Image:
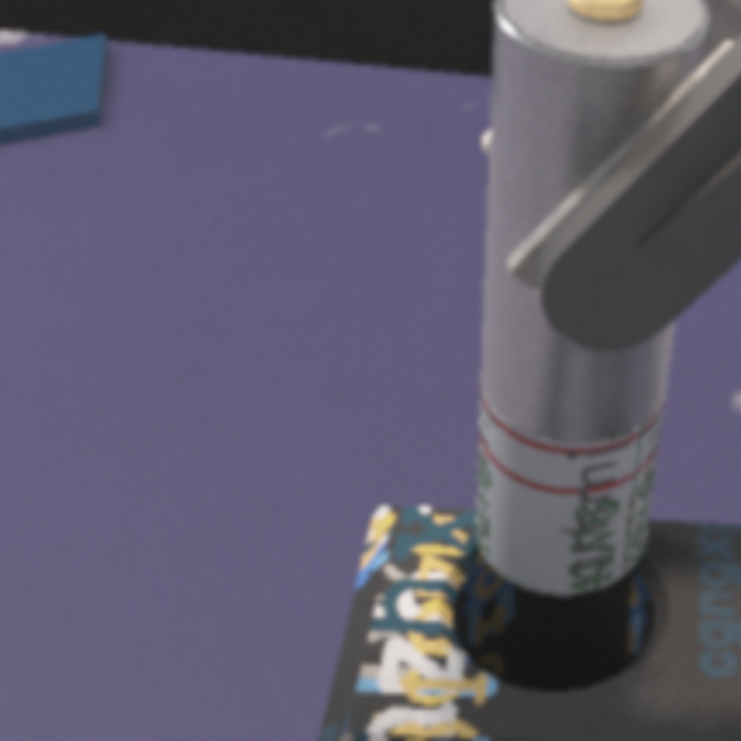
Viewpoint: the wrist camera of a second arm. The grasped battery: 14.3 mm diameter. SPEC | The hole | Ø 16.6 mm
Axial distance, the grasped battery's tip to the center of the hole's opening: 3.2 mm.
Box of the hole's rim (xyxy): [452, 532, 655, 682]
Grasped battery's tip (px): (561, 529)
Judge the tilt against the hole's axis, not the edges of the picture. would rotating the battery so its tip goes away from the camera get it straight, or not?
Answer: no
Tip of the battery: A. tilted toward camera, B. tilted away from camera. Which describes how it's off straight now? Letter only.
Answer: B
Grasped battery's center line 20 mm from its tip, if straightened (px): (572, 334)
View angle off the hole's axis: 45°
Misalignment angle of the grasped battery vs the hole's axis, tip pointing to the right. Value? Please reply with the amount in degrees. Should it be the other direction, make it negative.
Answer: -1
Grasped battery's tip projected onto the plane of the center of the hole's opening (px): (560, 557)
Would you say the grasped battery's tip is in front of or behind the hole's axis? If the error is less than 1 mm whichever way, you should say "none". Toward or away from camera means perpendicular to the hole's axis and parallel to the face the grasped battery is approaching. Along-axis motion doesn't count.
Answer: Behind
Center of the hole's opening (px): (555, 603)
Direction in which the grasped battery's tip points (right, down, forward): [-0.11, 0.82, 0.56]
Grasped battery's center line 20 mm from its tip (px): (576, 348)
